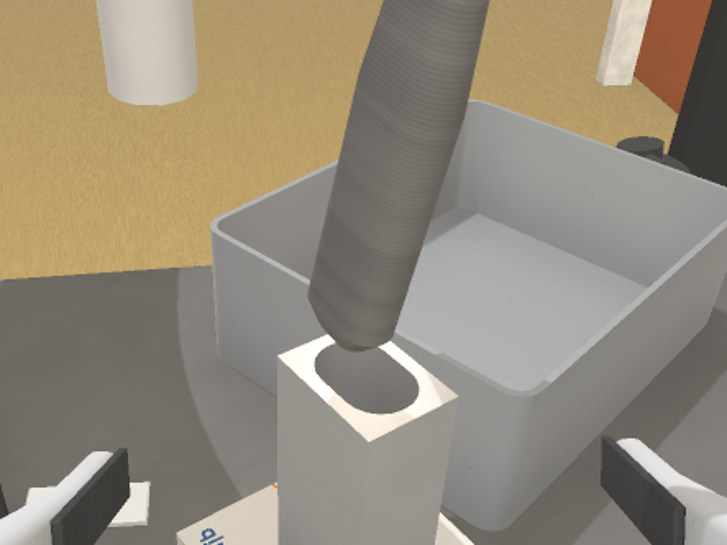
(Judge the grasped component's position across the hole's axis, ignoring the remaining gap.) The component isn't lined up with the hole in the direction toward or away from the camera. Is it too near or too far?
Too near

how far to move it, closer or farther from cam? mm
farther, 5 mm

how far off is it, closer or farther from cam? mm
closer, 5 mm

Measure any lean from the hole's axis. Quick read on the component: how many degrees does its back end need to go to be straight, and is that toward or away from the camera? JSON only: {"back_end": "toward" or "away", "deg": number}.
{"back_end": "away", "deg": 3}

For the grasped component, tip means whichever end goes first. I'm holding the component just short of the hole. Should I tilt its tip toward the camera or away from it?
Toward the camera.

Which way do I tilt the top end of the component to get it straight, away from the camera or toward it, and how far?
Away from the camera, 3 degrees

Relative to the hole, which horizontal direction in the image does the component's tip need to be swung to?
Right

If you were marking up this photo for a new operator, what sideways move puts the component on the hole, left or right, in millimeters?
Right, 4 mm

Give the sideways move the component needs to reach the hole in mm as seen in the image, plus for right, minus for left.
+4 mm

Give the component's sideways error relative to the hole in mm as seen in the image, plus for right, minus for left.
-4 mm
